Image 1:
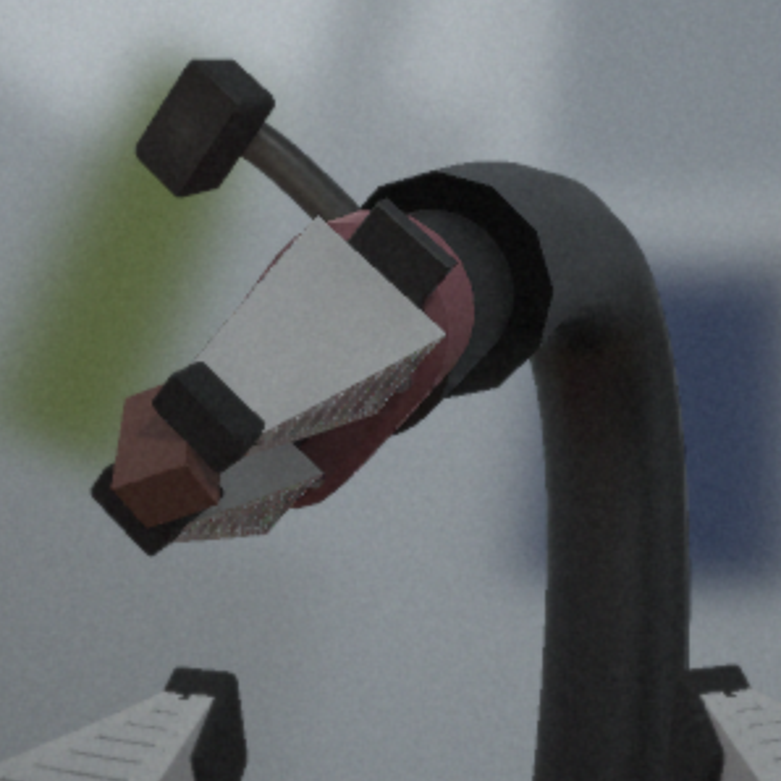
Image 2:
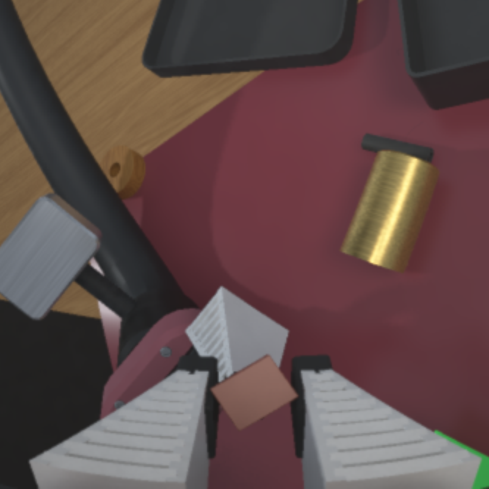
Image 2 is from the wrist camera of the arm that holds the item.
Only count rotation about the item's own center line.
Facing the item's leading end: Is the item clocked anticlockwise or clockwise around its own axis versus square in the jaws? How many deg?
clockwise, 32.0°
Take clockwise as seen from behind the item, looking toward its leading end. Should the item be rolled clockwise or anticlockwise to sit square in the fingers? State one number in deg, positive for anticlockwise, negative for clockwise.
-32.0
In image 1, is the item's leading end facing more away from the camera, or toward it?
toward
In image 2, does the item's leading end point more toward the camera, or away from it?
away
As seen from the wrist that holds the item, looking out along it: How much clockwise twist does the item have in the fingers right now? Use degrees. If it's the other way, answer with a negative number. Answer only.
-32.0
